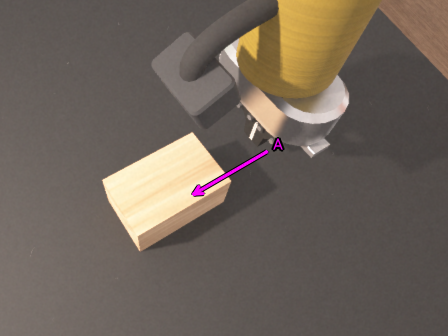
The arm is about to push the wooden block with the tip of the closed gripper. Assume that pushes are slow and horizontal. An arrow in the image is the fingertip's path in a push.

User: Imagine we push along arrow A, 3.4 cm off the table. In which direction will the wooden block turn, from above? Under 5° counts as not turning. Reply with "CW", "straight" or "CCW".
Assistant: CW
